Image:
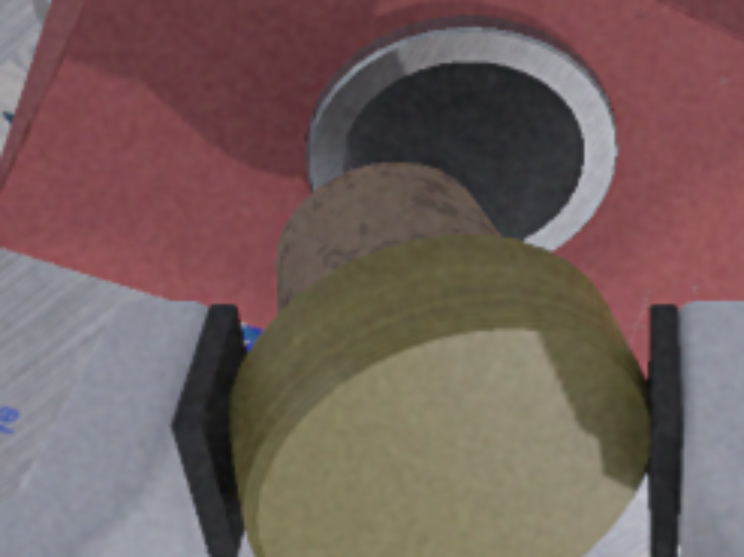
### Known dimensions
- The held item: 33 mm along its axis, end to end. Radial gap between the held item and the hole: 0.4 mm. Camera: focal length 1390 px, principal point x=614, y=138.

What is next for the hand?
Swing the held item's back end 10° left and 2° away from the camera, pivoting on its leading end. Shift the held item 9.3 mm right and 2.5 mm toward the camera. Then slide it straight in.
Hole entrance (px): x=465, y=163
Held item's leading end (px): x=382, y=249
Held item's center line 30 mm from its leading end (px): x=453, y=458
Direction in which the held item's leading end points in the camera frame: [-0.33, -0.53, 0.78]
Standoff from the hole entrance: 10.1 mm
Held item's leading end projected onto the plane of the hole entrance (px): x=379, y=189
